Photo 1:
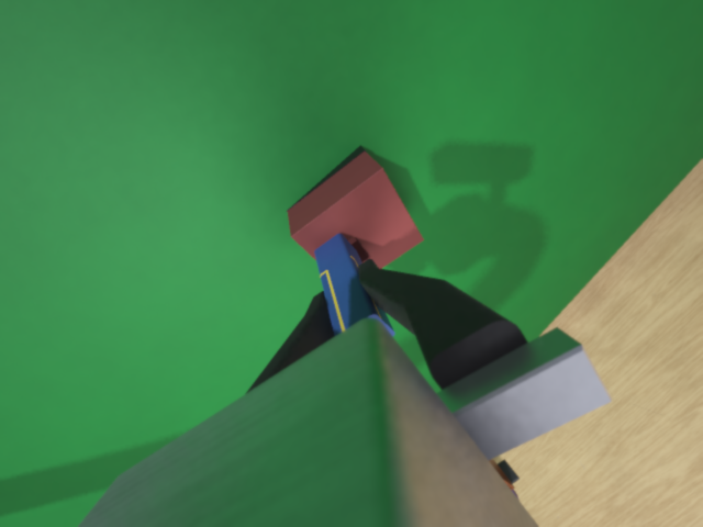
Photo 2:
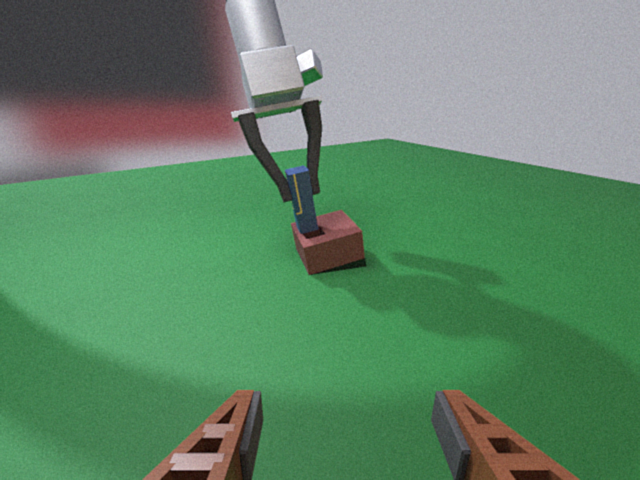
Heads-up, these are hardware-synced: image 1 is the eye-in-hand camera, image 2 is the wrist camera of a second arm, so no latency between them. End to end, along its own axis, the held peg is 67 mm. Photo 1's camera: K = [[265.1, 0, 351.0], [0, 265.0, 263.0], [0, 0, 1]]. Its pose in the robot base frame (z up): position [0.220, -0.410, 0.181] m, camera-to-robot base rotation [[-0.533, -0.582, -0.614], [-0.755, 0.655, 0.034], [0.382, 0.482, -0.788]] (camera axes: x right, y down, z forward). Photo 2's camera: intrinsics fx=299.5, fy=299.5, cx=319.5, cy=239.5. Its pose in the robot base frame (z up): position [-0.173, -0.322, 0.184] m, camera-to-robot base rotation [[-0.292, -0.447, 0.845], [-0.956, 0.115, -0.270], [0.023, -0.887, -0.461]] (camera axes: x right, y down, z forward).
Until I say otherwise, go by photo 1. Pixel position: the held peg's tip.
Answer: (336, 252)
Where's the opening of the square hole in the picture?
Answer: (349, 256)
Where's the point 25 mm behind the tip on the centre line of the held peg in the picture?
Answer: (344, 276)
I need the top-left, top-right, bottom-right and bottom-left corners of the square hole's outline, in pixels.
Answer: (326, 256), (353, 236), (370, 257), (345, 275)
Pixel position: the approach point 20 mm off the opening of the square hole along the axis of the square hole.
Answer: (357, 275)
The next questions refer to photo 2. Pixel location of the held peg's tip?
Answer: (307, 227)
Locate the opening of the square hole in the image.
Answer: (313, 232)
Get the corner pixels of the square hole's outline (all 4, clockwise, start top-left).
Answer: (301, 230), (319, 225), (325, 233), (306, 239)
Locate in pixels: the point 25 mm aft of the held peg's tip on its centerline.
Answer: (303, 207)
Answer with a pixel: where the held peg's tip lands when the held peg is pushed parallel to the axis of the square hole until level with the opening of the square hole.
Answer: (307, 229)
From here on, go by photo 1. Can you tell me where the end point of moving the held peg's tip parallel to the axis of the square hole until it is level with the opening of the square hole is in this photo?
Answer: (335, 250)
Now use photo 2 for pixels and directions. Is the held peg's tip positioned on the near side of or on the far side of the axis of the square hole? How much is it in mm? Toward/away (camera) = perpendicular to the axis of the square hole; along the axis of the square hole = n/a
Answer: 10 mm to the far side
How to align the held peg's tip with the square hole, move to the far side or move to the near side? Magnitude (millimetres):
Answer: 10 mm to the near side
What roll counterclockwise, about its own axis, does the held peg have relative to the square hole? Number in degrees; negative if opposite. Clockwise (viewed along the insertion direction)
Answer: 0
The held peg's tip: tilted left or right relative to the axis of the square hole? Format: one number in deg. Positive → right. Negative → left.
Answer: 0
